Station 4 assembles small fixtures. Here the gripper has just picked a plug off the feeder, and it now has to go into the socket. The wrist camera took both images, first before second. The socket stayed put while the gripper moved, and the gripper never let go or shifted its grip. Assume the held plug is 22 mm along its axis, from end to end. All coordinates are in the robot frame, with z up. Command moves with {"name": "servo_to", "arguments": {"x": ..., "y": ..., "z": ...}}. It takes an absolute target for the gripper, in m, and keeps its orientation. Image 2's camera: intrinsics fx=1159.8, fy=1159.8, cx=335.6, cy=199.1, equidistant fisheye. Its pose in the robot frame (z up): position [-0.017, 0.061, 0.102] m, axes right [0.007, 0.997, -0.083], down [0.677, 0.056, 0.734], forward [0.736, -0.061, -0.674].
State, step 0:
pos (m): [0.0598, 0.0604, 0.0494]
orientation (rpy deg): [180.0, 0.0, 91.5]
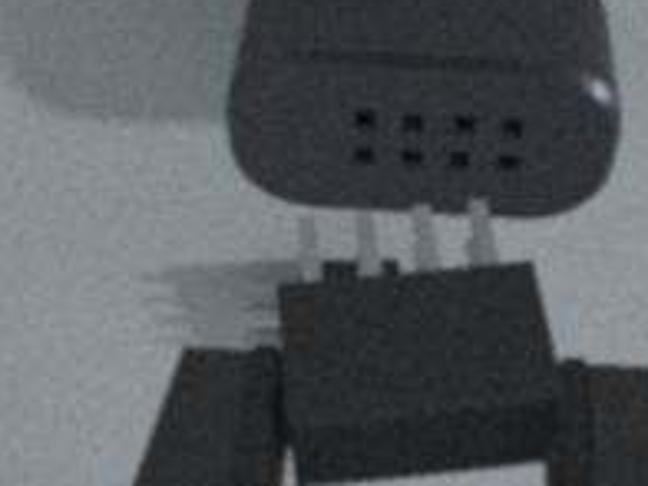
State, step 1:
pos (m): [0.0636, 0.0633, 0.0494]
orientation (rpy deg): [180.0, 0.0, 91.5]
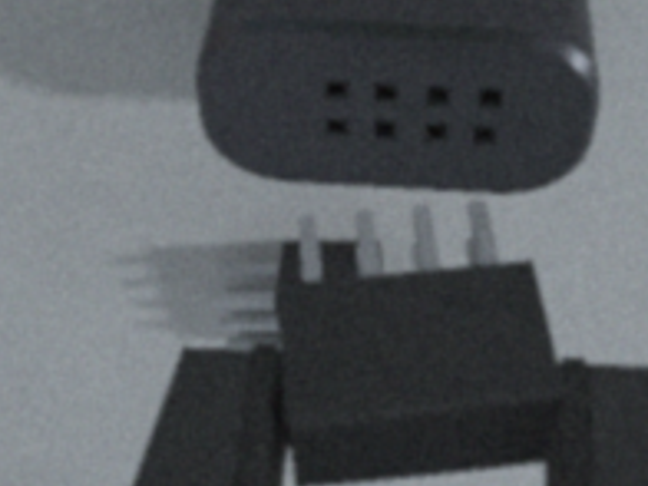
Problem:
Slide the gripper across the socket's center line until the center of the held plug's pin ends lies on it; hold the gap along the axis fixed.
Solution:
{"name": "servo_to", "arguments": {"x": 0.0636, "y": 0.0644, "z": 0.0494}}
